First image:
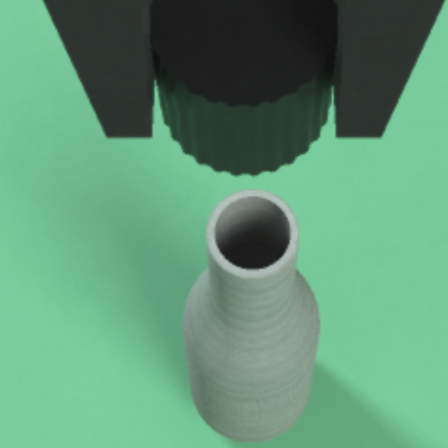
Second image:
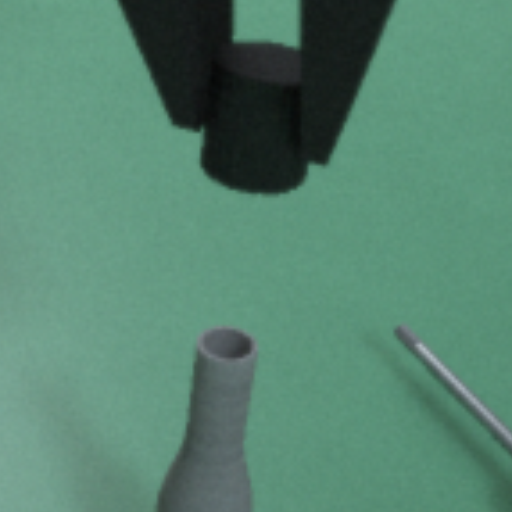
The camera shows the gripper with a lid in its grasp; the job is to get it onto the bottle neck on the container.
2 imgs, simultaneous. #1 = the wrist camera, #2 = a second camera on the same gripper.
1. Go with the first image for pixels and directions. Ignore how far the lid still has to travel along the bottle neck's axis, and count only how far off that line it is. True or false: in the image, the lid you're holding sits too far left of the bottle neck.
True

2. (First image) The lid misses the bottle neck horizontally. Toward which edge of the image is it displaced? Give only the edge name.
left

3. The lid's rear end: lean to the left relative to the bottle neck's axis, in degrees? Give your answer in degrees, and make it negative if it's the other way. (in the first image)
1

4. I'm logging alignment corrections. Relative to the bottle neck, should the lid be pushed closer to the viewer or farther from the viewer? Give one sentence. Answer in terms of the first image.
It should be pushed closer to the viewer.

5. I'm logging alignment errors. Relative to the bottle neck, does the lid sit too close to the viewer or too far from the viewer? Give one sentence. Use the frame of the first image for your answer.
It sits too far from the viewer.
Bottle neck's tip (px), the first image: (252, 232)
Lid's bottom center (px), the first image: (245, 95)
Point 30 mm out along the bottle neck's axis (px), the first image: (254, 140)
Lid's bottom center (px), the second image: (253, 168)
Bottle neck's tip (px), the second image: (227, 343)
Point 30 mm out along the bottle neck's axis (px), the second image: (249, 190)
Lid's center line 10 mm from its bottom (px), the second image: (262, 108)
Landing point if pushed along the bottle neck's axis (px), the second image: (227, 353)
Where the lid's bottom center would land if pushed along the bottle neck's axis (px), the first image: (245, 211)
